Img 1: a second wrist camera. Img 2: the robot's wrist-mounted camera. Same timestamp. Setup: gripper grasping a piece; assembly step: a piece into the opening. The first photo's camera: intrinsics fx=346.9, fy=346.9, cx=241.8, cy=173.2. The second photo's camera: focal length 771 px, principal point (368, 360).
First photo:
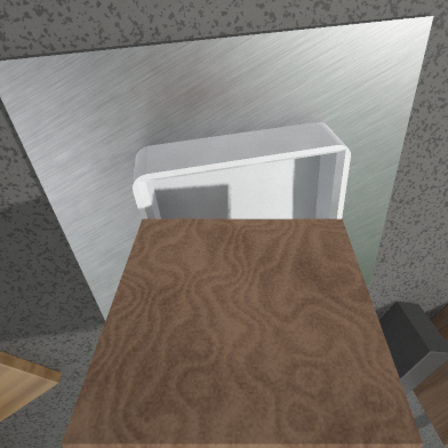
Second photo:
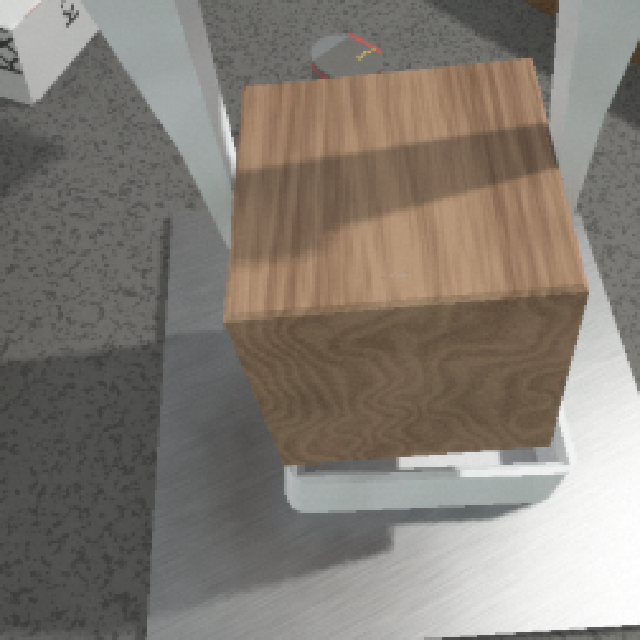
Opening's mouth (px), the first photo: (250, 240)
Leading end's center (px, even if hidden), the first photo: (242, 281)
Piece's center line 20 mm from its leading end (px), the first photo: (242, 336)
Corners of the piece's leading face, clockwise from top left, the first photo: (146, 218), (337, 218), (315, 329), (169, 329)
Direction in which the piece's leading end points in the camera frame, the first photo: [0.00, -0.56, 0.83]
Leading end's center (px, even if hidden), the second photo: (407, 347)
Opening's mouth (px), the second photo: (419, 354)
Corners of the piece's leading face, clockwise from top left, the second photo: (292, 266), (509, 247), (545, 444), (288, 463)
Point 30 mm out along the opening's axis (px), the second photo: (441, 282)
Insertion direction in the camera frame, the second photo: [-0.11, 0.55, 0.83]
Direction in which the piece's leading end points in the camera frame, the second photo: [0.09, 0.54, 0.84]
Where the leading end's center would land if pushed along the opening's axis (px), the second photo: (400, 374)
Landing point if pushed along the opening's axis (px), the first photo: (235, 255)

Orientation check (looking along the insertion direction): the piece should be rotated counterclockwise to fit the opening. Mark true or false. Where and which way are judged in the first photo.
True

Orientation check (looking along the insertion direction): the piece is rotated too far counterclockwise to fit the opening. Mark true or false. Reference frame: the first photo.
False

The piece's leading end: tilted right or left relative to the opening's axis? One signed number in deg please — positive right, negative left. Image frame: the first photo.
11

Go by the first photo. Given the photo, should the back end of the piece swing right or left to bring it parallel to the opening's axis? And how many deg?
11 degrees right

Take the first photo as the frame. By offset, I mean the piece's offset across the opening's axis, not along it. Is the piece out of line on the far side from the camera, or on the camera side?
On the far side from the camera, 5.2 mm.
